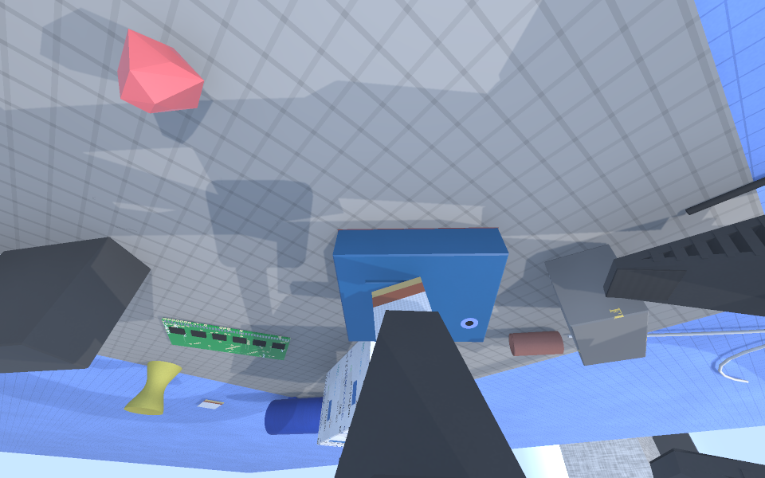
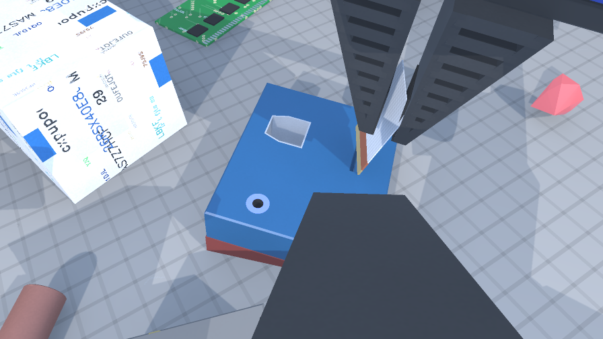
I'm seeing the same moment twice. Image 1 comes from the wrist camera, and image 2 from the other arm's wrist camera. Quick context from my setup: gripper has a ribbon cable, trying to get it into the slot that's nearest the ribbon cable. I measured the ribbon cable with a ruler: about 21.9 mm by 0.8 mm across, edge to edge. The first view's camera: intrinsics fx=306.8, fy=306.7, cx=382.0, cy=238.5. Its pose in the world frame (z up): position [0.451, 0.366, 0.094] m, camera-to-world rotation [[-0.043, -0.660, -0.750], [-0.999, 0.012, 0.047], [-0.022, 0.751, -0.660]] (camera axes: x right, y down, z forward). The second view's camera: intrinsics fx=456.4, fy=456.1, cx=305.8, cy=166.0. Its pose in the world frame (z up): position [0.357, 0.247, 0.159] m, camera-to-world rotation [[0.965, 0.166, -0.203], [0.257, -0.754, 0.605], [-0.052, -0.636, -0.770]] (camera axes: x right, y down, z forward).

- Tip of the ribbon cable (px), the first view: (396,285)
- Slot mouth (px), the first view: (391,281)
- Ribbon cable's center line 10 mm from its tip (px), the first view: (399,299)
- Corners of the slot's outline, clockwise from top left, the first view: (365,280), (417,280), (417,282), (365,283)
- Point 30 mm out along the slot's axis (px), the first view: (390,342)
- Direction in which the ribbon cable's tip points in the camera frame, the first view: [-0.08, -0.46, 0.88]
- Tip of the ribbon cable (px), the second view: (357,150)
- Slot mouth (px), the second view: (357,149)
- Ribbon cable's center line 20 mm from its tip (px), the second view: (377,123)
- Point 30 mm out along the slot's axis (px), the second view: (375,96)
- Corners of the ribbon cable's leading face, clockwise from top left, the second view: (355,126), (357,127), (359,174), (357,174)
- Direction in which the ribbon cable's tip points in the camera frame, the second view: [-0.26, 0.44, 0.86]
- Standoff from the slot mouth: 2.0 mm
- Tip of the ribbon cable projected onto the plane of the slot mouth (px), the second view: (356,153)
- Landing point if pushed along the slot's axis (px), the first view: (396,281)

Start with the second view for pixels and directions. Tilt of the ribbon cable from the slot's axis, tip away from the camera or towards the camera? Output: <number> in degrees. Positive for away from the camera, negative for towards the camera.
6

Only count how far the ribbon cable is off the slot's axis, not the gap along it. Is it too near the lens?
Yes

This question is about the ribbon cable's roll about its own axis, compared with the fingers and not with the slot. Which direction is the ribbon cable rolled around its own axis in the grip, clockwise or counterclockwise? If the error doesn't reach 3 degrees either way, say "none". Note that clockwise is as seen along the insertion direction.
Counterclockwise

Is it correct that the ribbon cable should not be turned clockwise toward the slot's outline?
No
